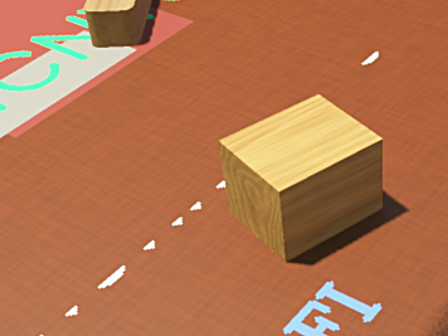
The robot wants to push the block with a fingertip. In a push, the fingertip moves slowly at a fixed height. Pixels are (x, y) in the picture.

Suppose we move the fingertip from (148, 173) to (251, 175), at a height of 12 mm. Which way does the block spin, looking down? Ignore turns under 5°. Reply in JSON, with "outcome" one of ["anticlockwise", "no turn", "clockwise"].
{"outcome": "no turn"}
